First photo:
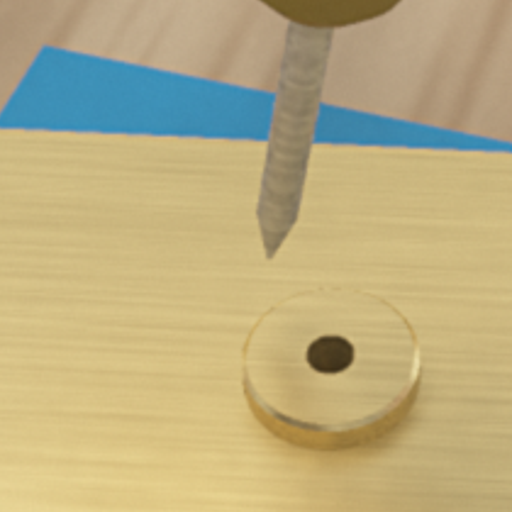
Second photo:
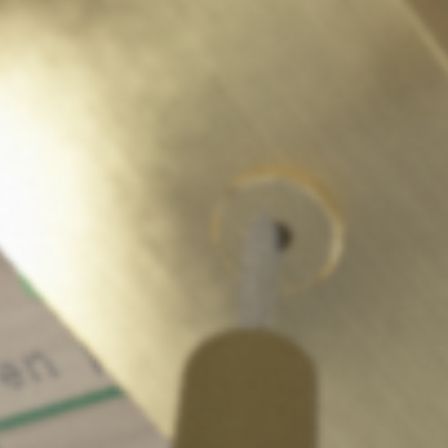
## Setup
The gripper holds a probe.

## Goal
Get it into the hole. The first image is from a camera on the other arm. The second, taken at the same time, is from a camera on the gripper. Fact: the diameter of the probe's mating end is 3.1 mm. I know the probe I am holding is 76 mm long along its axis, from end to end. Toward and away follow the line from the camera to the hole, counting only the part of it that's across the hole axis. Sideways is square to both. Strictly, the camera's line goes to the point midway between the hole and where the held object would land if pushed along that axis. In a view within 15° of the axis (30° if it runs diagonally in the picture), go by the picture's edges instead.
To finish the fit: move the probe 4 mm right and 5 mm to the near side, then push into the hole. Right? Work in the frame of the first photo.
Not yet. Tilt the probe's tail end 11 degrees left and 4 degrees to the near side, pivoting on its tip. Then make that move, and push it straight in.
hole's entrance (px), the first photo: (330, 354)
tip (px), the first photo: (269, 257)
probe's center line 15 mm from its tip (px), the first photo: (296, 108)
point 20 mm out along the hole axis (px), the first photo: (317, 175)
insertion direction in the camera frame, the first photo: [0.00, 0.71, 0.71]
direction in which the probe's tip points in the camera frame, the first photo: [-0.18, 0.75, 0.64]
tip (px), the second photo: (264, 208)
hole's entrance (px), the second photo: (275, 236)
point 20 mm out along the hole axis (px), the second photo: (227, 336)
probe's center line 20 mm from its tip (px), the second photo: (254, 330)
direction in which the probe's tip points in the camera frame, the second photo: [0.07, -0.58, 0.81]
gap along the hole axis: 6 mm
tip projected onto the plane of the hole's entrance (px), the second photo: (277, 182)
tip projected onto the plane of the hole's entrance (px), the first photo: (274, 308)

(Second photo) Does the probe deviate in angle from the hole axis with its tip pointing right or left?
left
